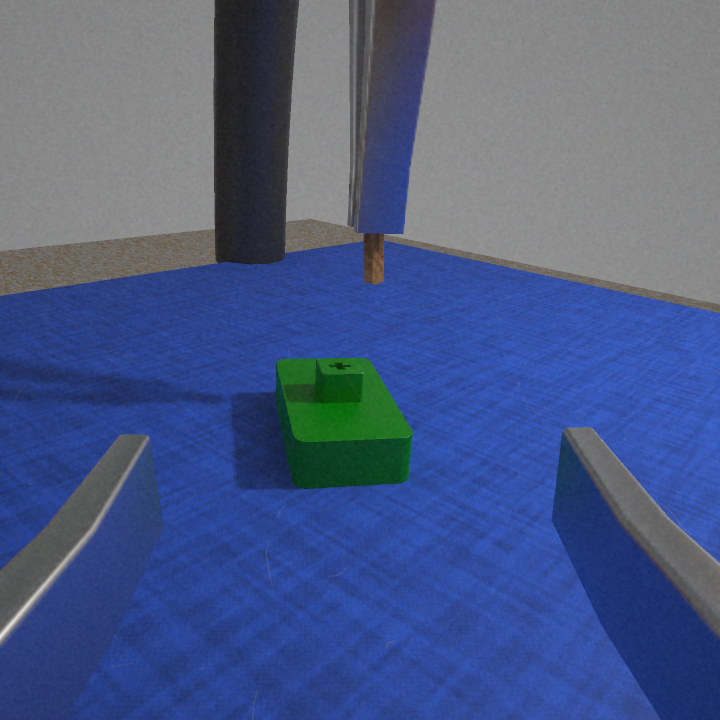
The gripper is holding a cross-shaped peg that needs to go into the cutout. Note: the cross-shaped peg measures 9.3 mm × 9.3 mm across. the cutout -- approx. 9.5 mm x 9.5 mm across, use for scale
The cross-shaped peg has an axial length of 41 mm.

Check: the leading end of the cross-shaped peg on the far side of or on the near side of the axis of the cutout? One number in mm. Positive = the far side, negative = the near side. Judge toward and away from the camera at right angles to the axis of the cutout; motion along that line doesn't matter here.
30.0

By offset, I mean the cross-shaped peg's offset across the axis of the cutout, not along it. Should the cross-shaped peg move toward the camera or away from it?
toward

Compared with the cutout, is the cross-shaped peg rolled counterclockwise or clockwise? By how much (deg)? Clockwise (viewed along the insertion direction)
0.0°

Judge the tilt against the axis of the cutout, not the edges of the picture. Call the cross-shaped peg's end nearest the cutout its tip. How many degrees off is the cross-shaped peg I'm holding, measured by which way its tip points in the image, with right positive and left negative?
3.6°

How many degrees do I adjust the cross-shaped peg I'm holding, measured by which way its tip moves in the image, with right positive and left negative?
-3.6°

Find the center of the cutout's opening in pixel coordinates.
(339, 365)

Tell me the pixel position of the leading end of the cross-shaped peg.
(373, 281)

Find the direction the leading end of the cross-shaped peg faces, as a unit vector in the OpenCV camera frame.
[0.00, 0.93, 0.37]

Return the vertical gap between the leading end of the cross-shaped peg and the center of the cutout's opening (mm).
32.6

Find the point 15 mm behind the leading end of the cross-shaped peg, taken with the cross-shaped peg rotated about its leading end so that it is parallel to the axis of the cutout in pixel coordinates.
(375, 250)

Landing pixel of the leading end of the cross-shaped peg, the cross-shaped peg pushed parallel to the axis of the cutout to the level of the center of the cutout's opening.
(369, 345)
